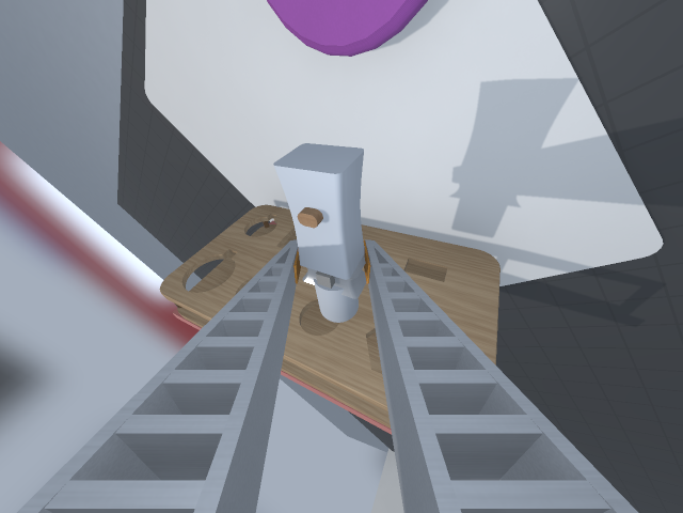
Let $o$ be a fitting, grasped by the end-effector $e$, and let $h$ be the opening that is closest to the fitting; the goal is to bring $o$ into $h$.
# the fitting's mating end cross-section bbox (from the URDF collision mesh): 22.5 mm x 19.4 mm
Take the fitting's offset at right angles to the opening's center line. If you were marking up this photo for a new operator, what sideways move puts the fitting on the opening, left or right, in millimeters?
Left, 10.6 mm
